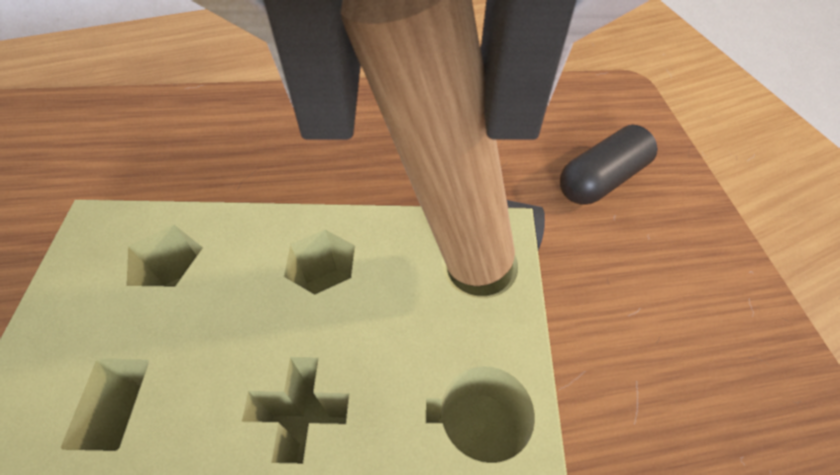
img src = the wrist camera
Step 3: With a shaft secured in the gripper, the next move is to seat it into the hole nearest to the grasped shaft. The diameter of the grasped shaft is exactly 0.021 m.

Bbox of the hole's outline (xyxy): [446, 236, 514, 294]

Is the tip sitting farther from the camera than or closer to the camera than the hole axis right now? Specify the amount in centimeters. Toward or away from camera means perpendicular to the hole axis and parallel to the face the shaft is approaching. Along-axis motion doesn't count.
0.4 cm closer

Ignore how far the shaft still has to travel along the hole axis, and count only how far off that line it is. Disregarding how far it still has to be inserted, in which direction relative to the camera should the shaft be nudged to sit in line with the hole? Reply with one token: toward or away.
away

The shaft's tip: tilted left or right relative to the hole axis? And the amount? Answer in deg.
14° right

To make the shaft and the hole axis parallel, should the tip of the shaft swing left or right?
Left
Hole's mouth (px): (480, 264)

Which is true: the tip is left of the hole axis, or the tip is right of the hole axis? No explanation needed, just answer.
Left

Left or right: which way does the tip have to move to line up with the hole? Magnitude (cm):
0.1 cm right
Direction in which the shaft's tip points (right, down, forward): [0.25, 0.52, 0.82]
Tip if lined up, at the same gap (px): (484, 242)
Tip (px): (479, 253)
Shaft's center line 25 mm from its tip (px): (465, 205)
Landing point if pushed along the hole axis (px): (475, 274)
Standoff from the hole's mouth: 1.3 cm

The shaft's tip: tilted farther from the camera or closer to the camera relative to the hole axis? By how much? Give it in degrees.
5° farther

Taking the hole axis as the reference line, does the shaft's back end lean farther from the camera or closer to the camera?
Closer
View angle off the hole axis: 31°
